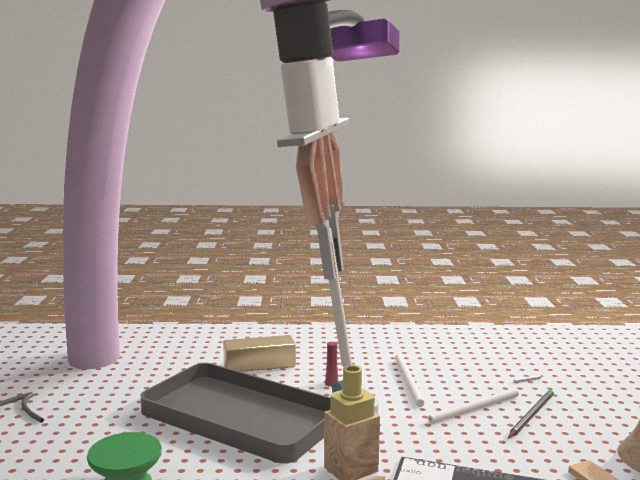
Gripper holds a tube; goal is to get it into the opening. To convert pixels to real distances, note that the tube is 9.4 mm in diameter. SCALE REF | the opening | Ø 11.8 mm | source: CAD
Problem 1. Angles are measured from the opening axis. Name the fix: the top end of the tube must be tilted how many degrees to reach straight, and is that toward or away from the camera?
12 degrees toward the camera
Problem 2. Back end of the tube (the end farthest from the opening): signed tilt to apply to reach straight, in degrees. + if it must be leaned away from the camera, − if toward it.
-12°
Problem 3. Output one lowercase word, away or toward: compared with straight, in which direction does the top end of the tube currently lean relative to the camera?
away
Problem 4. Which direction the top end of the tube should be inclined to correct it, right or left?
It should be inclined to the right.
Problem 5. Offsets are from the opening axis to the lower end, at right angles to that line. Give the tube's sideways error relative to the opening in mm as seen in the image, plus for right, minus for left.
-4.9 mm
